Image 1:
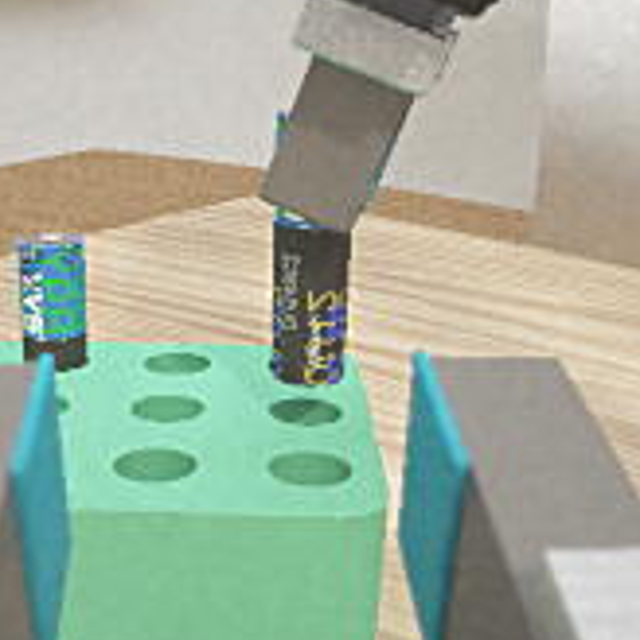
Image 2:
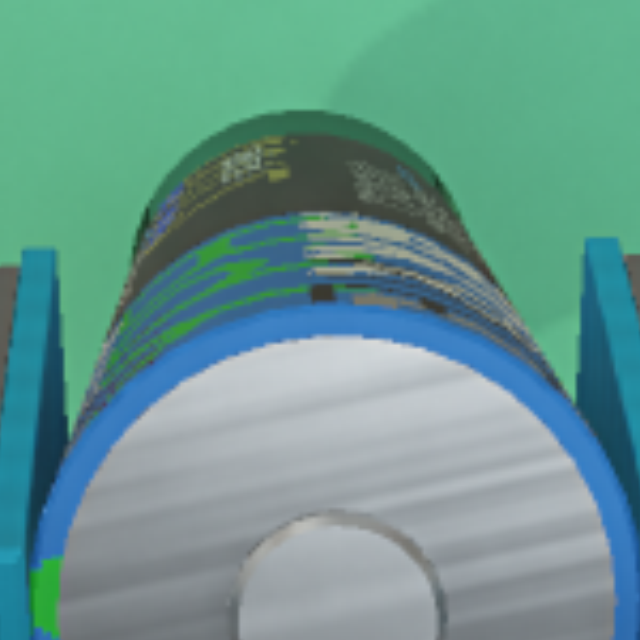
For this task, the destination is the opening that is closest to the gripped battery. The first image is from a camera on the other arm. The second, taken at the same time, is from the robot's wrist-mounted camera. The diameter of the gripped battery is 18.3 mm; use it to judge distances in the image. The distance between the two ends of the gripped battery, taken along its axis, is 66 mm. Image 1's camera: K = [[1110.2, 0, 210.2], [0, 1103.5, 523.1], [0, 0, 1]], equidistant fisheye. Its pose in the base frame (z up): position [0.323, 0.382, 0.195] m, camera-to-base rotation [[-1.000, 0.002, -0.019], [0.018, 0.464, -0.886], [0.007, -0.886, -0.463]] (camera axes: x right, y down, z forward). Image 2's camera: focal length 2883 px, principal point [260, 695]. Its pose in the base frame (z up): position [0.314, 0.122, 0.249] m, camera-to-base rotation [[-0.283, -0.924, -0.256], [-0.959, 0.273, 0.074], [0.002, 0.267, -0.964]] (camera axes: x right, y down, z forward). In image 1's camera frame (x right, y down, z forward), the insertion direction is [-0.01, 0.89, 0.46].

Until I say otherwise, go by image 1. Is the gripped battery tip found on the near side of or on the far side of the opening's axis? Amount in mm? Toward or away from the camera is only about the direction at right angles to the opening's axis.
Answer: 0.0 mm

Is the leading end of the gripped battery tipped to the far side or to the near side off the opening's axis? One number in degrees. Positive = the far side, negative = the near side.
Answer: 0

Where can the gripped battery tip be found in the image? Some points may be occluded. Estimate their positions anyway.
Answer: [307, 375]

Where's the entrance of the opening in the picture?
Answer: [305, 411]

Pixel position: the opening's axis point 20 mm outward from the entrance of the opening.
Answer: [308, 335]

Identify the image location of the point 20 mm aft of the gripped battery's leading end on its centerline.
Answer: [310, 297]

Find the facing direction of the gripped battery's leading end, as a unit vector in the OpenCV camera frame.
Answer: [-0.01, 0.89, 0.47]

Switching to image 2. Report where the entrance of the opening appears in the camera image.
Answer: [301, 284]

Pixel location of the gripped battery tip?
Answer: [304, 312]

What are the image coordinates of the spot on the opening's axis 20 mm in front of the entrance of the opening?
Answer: [308, 338]

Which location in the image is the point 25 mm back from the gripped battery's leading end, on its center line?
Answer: [313, 391]

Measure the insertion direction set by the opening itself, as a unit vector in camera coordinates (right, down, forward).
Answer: [0.00, -0.27, 0.96]

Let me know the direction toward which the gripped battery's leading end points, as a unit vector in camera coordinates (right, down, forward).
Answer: [0.00, -0.27, 0.96]

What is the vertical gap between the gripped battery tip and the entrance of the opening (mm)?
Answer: 9.8

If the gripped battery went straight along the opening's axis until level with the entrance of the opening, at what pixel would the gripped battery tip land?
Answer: [301, 287]

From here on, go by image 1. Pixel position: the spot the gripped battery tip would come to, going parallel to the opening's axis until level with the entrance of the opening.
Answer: [305, 411]

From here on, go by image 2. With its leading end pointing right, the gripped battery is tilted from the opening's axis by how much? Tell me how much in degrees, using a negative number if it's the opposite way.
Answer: 0
